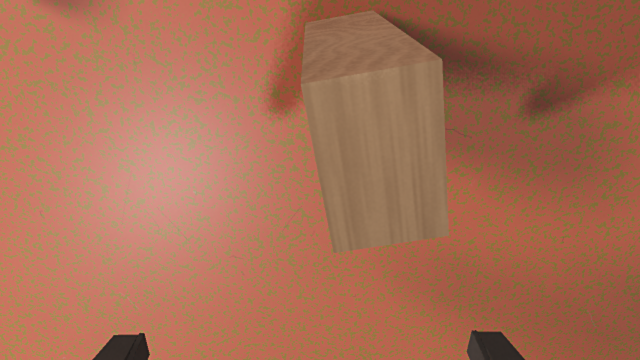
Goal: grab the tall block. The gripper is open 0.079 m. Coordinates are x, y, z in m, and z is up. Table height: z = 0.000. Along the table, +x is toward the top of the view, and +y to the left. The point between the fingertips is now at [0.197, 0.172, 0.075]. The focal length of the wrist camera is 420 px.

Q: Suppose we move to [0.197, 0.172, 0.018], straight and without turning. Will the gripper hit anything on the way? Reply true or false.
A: false

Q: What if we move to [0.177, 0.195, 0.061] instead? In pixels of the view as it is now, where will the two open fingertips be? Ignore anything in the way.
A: [100, 356] and [366, 353]

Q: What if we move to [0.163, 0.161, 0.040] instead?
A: [232, 332] and [452, 330]

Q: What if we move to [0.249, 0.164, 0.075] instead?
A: [142, 148] and [554, 149]

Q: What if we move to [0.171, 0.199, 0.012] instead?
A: [145, 264] and [340, 264]
